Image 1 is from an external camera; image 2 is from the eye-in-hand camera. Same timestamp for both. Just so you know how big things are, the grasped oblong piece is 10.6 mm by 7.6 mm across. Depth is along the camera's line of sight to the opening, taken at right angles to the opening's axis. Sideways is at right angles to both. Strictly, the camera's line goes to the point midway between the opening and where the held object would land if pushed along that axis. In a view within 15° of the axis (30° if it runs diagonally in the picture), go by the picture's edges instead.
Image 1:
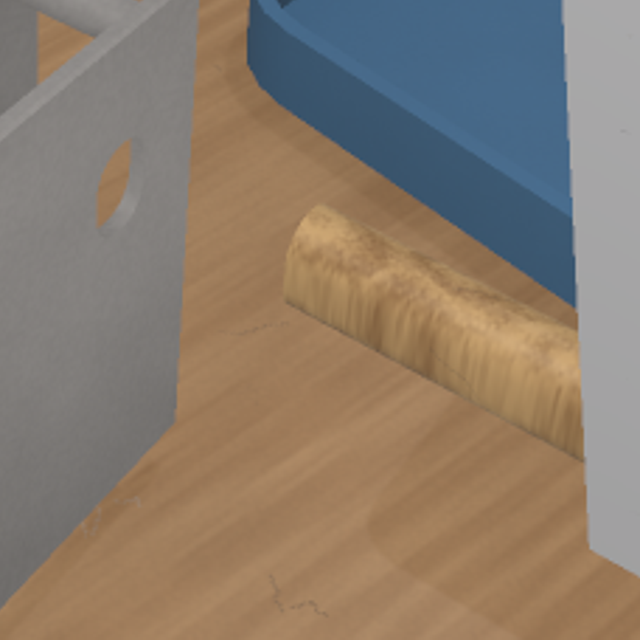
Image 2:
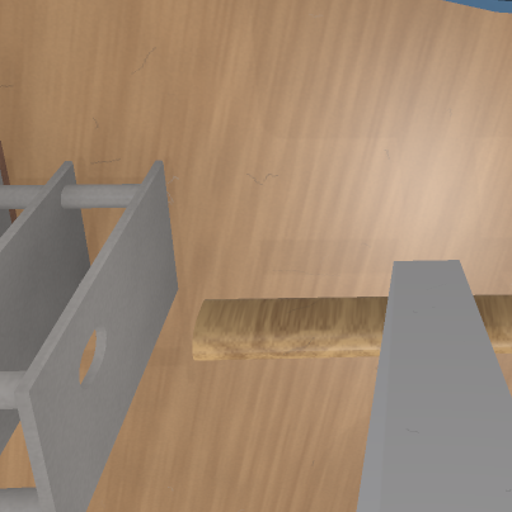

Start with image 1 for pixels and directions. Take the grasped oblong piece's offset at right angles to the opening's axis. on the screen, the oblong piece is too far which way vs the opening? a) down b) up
b
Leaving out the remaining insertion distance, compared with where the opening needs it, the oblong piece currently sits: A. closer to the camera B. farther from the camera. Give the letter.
B
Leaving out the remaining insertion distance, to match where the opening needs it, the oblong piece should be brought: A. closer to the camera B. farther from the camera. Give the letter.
A
